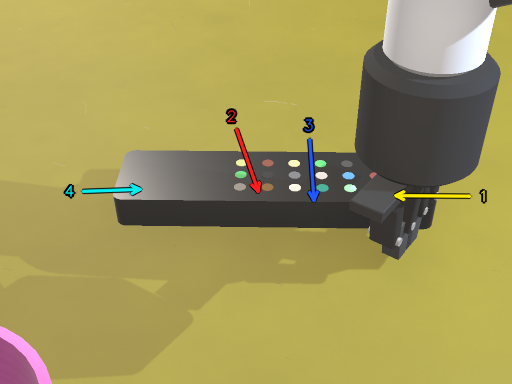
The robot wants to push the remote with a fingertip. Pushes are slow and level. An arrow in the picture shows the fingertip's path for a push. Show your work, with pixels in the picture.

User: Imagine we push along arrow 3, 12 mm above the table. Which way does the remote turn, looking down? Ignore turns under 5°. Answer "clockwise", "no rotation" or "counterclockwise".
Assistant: Center of mass: (274, 188)
Path: (309, 139) to (313, 200)
Looking along the push, its line passes 23 mm left of the center of mass.
Pushing on the left turns it clockwise.
Answer: clockwise
